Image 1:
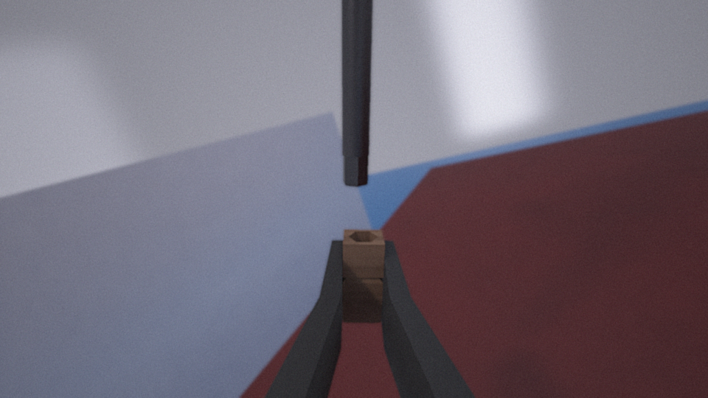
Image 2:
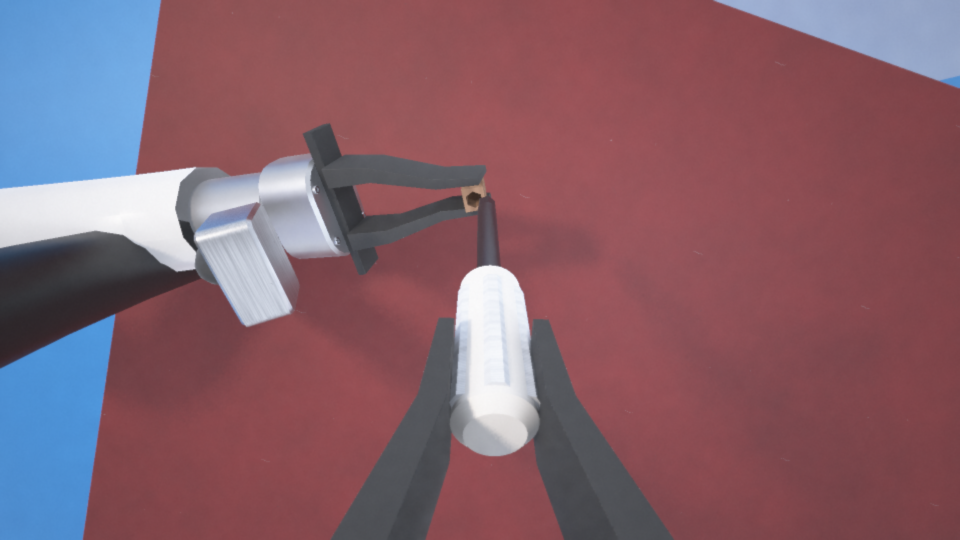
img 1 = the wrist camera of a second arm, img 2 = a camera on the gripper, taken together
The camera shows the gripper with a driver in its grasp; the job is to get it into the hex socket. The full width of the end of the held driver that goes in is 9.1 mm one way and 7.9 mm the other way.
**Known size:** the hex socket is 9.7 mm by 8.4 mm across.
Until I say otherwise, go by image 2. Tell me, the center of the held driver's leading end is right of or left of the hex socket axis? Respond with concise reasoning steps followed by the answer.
Tip at (486, 203), hex socket at (474, 199)
Gap along the axis ≈ 16.0 mm
Pushed straight in, it lands at (486, 192)
Its miss has a component of 12.0 px right
Scale that way ≈ 1.82 px/mm
Offset = 12.0 / 1.82 = 6.6 mm
Answer: Right
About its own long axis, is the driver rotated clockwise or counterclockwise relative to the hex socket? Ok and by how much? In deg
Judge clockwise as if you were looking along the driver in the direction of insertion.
Clockwise, 21°
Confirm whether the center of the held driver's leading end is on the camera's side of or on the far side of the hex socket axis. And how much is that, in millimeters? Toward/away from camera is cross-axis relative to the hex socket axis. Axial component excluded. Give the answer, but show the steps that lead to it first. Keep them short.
Image 2: tip at (486, 203), hex socket at (474, 199)
Image 1: tip at (355, 184), hex socket at (363, 236)
Let g be the gap along the axis, d the offset away from image 2's camera, and s the offset to the right in image 2
s ≈ 6.6 mm
In image 2 it looks 1.6 mm out along the axis: 0.36 g + 0.93 d - 0.04 s = 1.6
In image 1 it looks 17.5 mm out along the axis: 0.91 g - 0.06 d + 0.41 s = 17.5
Solving: g = 16.0 mm, d = -4.2 mm
Answer: Camera's side, 4.2 mm
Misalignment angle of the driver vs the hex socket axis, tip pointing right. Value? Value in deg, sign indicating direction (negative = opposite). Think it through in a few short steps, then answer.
Tip at (486, 203)
50 mm back along its center line: (488, 247)
If it were straight, that would be at (488, 248)
The difference has a component of 0.1 px right
At about 2.46 px/mm, that's 0.1 / 2.46 = 0.0 mm
Its tail end leans asin(0.0 / 50) = 0° that way
Answer: 0
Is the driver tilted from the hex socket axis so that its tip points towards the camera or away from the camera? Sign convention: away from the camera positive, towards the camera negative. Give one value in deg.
0
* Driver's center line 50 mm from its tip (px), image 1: (357, 16)
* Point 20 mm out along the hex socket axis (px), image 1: (364, 177)
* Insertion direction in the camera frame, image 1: [-0.02, 0.95, 0.30]
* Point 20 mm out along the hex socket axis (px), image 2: (473, 213)
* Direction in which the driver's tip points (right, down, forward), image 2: [0.00, -0.50, 0.86]
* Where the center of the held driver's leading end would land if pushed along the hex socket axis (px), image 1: (354, 227)
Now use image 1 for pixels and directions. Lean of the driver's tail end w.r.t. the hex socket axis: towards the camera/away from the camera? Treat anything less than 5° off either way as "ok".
ok
